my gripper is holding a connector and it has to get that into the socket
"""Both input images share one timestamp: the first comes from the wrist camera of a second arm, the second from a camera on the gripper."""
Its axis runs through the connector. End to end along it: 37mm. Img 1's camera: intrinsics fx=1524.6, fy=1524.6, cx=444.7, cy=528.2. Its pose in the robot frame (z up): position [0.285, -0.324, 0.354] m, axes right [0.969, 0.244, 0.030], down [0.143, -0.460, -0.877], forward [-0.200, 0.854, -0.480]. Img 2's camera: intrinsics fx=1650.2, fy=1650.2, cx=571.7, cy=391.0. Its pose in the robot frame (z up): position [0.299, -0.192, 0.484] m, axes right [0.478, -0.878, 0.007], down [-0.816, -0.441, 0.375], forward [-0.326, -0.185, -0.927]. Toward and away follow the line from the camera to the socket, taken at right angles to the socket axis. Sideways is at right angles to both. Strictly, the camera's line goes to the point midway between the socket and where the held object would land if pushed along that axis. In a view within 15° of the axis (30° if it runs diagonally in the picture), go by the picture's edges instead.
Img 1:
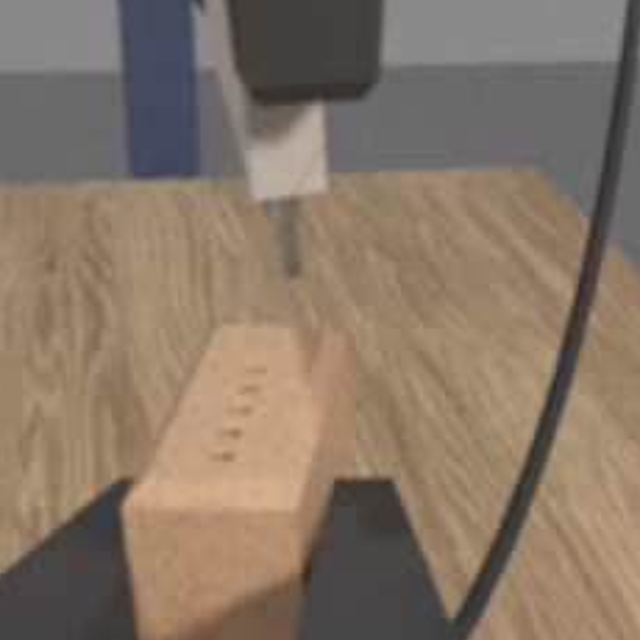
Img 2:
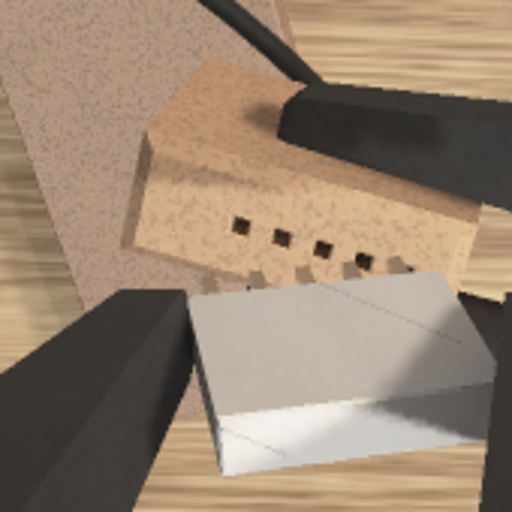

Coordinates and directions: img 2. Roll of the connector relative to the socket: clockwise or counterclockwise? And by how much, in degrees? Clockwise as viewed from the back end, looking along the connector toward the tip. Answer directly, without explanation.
16.7 deg counterclockwise

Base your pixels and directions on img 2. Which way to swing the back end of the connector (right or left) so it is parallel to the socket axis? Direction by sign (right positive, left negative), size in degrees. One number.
-17.1

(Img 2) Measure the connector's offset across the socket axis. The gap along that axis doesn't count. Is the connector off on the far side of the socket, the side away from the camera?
No

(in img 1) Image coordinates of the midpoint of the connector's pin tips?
(273, 207)

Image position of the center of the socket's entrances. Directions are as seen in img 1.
(238, 408)

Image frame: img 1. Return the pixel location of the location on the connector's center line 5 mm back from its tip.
(268, 161)

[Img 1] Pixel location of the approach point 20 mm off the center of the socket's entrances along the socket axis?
(222, 210)

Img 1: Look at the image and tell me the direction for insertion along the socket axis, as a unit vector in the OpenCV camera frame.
[0.01, 0.87, 0.48]

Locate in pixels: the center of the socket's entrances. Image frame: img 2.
(321, 250)

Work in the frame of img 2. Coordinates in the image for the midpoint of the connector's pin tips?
(302, 272)

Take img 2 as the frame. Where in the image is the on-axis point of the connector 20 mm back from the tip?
(334, 350)

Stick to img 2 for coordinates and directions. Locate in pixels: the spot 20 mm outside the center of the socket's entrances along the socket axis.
(297, 311)

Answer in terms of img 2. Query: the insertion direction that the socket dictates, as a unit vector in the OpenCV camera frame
[0.00, -0.41, 0.91]

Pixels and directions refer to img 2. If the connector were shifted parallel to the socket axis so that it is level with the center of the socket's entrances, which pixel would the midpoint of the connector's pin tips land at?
(327, 214)

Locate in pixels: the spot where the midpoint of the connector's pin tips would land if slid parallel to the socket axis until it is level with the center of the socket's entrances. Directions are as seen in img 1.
(286, 406)
